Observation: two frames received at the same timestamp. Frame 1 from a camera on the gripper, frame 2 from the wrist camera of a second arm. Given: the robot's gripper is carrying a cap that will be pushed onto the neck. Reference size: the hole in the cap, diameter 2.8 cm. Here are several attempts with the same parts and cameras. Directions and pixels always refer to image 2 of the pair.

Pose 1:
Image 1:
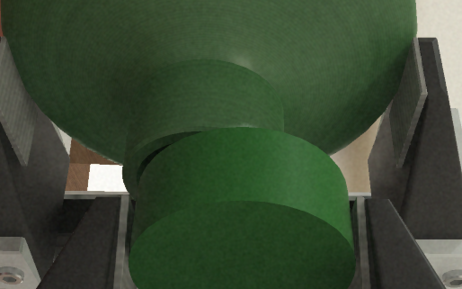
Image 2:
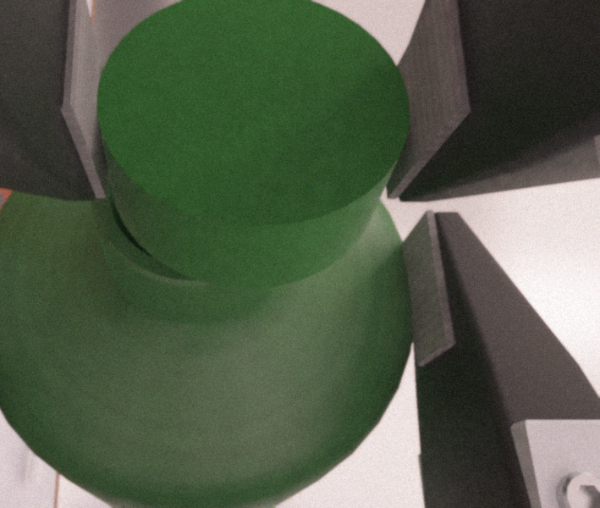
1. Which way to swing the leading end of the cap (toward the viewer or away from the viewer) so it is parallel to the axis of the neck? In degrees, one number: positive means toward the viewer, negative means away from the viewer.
-3.9

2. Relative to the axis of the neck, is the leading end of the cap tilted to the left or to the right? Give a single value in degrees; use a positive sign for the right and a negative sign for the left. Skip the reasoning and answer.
0.3
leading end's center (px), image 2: (243, 170)

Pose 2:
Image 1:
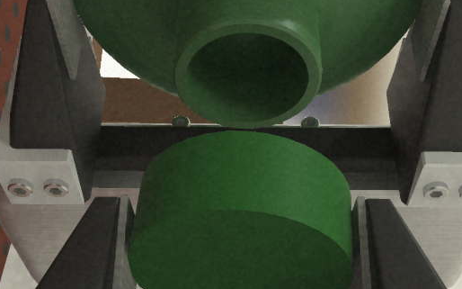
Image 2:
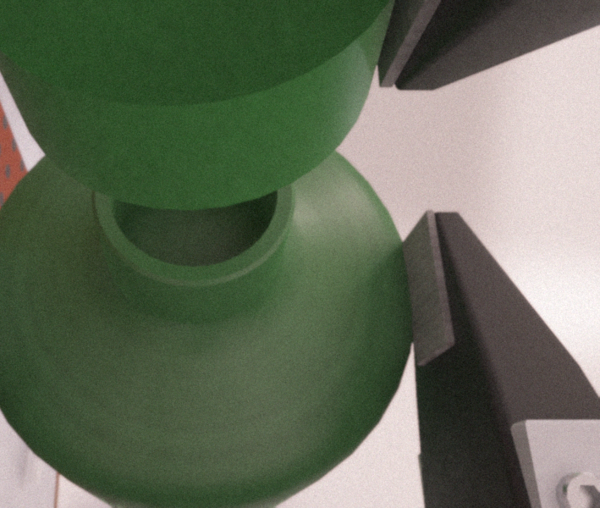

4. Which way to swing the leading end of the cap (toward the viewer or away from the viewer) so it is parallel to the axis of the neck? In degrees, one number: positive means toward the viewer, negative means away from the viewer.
-0.4

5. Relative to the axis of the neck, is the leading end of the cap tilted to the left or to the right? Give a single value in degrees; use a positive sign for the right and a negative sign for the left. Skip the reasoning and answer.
3.5
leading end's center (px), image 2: (191, 57)

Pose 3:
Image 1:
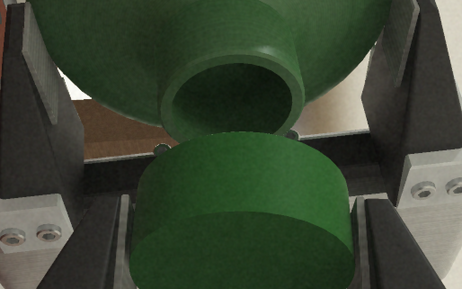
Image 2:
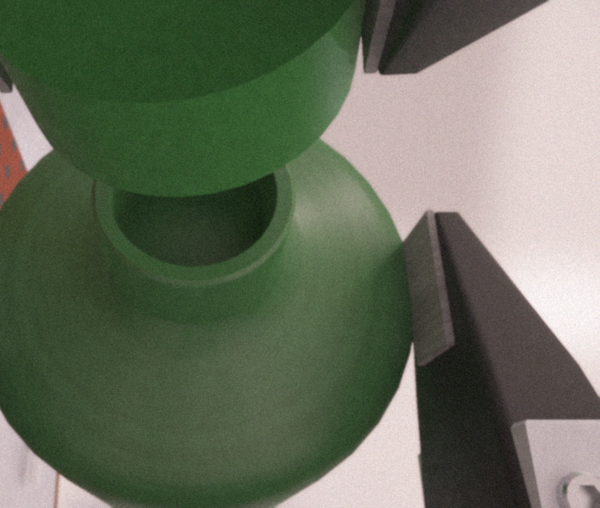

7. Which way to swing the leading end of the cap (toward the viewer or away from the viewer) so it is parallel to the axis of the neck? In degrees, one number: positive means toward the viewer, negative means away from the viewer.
0.2

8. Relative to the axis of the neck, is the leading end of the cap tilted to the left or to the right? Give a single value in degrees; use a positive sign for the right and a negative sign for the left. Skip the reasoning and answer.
7.0
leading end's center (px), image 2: (187, 55)

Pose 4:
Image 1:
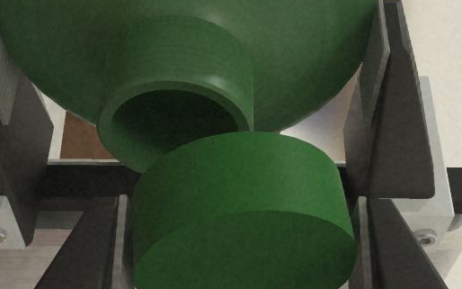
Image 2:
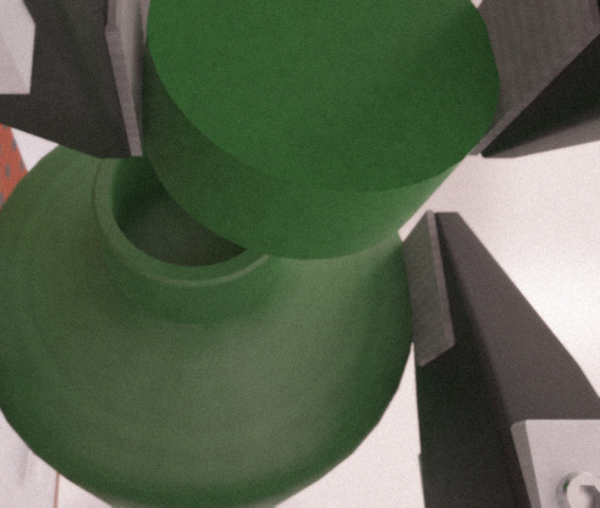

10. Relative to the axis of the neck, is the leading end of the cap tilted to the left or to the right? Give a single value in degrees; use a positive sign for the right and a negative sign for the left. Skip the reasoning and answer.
-6.7
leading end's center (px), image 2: (289, 125)
